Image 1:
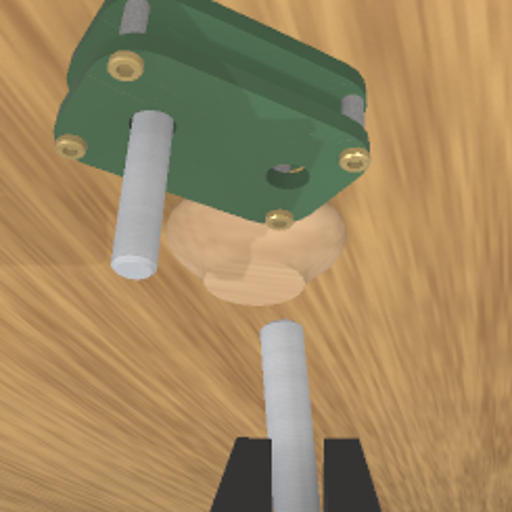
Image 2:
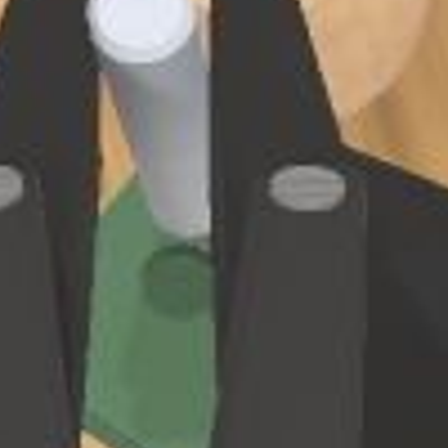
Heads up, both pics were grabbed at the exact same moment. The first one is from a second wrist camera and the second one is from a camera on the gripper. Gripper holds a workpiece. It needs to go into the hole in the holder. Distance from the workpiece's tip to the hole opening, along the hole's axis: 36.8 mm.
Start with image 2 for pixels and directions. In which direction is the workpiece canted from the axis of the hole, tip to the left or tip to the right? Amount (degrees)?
Right, 5°
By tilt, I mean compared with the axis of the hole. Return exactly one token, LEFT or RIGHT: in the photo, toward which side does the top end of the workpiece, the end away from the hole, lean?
LEFT
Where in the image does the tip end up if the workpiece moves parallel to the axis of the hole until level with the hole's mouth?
(187, 288)
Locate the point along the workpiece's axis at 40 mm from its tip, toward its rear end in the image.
(151, 54)
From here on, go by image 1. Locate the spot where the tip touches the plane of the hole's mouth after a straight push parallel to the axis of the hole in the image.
(283, 174)
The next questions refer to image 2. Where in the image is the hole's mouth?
(180, 281)
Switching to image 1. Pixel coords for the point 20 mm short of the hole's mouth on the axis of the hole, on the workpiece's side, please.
(286, 255)
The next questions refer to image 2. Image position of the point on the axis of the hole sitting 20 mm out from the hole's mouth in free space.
(181, 237)
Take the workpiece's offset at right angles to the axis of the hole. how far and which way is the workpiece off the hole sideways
0.9 mm right
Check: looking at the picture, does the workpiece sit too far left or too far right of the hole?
Too far right
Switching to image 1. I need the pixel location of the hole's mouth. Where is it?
(287, 176)
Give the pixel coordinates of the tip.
(281, 326)
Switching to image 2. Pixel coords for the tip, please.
(190, 200)
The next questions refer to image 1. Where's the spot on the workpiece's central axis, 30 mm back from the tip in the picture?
(293, 473)
